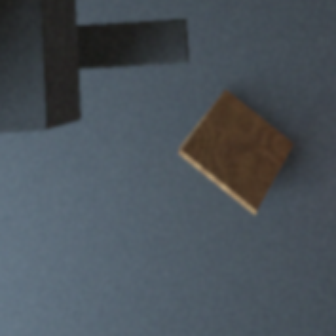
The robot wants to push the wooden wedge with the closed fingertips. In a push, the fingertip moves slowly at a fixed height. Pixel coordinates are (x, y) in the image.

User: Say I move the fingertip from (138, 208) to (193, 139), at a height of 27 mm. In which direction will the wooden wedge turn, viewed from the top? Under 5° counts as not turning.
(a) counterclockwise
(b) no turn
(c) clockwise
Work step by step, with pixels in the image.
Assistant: In the image, it goes mostly up.
The center of mass is at (231, 155).
The push's line passes left of the center of mass.
Pushing up, left of the center of mass, turns it clockwise.
Answer: c
